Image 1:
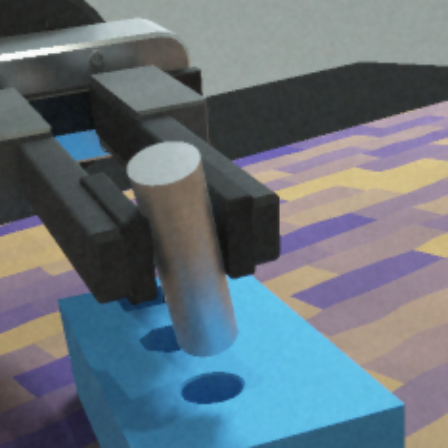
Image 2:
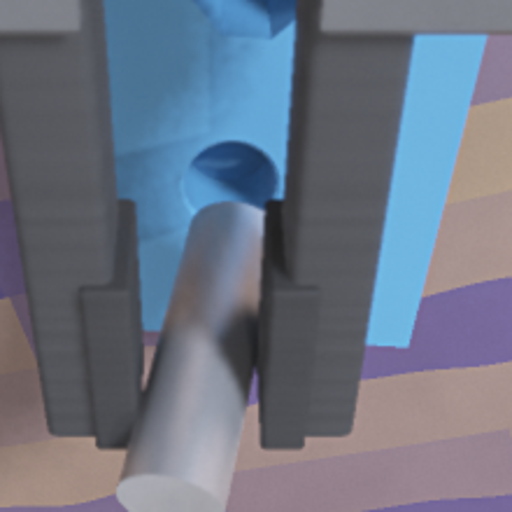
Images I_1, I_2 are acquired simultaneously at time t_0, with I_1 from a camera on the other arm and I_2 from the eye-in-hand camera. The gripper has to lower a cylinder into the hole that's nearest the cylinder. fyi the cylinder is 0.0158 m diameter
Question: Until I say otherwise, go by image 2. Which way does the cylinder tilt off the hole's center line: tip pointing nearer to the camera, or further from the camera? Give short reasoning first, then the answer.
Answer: Tip at (235, 234)
50 mm back along its center line: (172, 493)
If it were straight, that would be at (245, 432)
The difference has a component of 72.9 px further from the camera
At about 5.29 px/mm, that's 72.9 / 5.29 = 13.8 mm
Its back end leans asin(13.8 / 50) = 16° that way, so its tip points nearer to the camera
So: nearer
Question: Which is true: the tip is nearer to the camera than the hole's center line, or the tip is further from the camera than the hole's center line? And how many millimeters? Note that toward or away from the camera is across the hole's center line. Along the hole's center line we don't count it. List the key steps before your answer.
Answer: Image 2: tip at (235, 234), hole at (230, 186)
Image 1: tip at (207, 334), hole at (211, 387)
Let g be the gap along the axis, d the offset away from image 2's camera, and s the offset to the right in image 2
s ≈ 0.5 mm
In image 2 it looks 8.1 mm out along the axis: 0.48 g + 0.88 d = 8.1
In image 1 it looks 13.6 mm out along the axis: 0.89 g - 0.42 d + 0.18 s = 13.6
Solving: g = 15.5 mm, d = 0.7 mm
So: further, 0.7 mm
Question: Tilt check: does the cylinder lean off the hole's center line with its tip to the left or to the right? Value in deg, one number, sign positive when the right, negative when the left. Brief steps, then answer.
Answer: Tip at (235, 234)
50 mm back along its center line: (172, 493)
If it were straight, that would be at (245, 432)
The difference has a component of 78.0 px to the left
At about 7.22 px/mm, that's 78.0 / 7.22 = 10.8 mm
Its back end leans asin(10.8 / 50) = 12° that way, so its tip points to the right
So: 12
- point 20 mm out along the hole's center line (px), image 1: (202, 318)
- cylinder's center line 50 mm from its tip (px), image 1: (165, 169)
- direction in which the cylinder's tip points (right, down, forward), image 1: [0.16, 0.65, 0.74]
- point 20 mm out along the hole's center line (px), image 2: (233, 245)
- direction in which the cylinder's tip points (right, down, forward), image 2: [0.20, -0.82, 0.54]
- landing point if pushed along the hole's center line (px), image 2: (233, 189)
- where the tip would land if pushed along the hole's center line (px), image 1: (214, 387)
